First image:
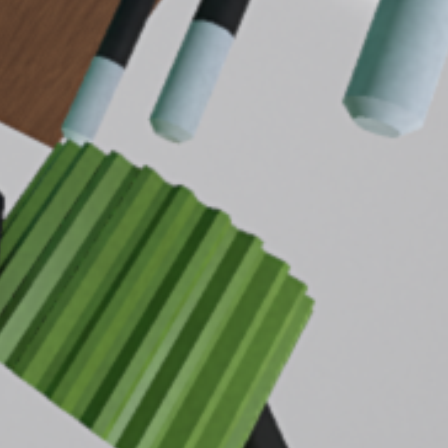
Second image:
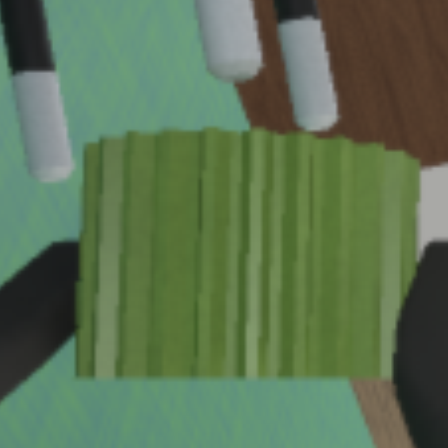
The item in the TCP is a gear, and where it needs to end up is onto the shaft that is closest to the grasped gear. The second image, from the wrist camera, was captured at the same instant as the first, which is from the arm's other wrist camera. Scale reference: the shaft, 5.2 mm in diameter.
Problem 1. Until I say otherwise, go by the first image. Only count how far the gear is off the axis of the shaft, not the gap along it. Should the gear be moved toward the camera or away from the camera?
away from the camera

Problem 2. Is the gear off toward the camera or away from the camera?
toward the camera

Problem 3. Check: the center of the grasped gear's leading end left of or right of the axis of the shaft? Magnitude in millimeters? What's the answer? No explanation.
Right, 4.3 mm

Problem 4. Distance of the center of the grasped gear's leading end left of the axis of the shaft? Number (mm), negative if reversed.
-4.3

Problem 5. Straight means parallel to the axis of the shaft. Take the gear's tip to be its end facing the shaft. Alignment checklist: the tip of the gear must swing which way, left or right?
left

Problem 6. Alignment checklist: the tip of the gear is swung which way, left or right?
right

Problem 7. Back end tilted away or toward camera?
toward

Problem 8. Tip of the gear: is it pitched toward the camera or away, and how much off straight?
Away, 7.6°
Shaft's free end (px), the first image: x=167, y=137
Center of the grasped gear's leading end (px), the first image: x=175, y=228
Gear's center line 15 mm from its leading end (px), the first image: x=93, y=364
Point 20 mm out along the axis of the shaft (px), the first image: x=92, y=314
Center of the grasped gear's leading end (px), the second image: x=258, y=159
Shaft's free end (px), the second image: x=237, y=78
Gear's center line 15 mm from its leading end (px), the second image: x=253, y=326
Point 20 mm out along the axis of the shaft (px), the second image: x=275, y=284
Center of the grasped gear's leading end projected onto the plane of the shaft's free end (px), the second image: x=239, y=61
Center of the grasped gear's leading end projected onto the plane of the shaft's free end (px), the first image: x=209, y=145
